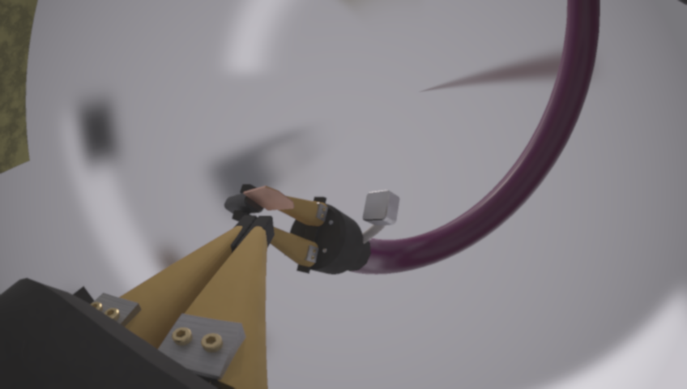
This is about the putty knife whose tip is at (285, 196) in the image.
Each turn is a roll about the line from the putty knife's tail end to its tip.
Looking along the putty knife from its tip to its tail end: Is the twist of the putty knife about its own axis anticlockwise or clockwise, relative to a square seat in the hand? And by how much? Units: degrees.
Clockwise, 13°

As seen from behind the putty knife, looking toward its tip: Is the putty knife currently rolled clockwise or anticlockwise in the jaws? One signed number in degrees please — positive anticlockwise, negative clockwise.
13

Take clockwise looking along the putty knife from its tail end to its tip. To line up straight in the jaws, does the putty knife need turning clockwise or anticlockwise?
Clockwise
